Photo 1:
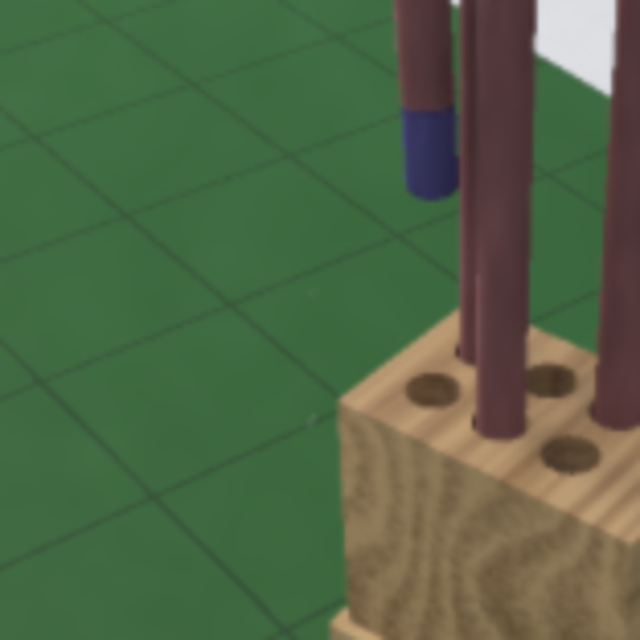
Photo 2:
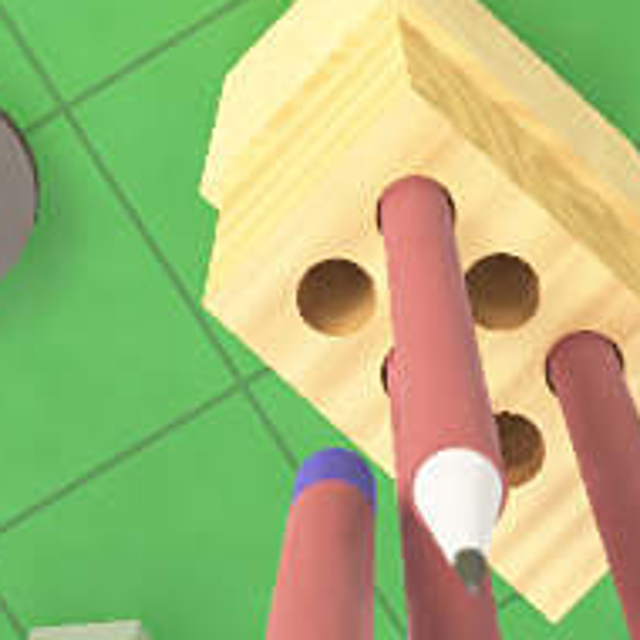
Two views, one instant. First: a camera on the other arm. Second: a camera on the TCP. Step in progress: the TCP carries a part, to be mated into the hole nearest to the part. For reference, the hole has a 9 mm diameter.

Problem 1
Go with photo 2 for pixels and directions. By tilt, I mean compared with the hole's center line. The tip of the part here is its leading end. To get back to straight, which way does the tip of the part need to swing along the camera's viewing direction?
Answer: Toward the camera
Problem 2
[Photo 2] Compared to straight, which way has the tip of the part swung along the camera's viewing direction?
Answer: Away from the camera
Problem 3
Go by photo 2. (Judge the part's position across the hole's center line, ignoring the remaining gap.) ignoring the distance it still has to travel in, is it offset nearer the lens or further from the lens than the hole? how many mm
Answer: further from the lens, 5.1 mm
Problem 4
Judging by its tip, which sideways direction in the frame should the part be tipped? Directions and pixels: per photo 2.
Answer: Left
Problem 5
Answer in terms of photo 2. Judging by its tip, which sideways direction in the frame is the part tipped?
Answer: Right
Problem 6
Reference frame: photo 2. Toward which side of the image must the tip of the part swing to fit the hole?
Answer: Left
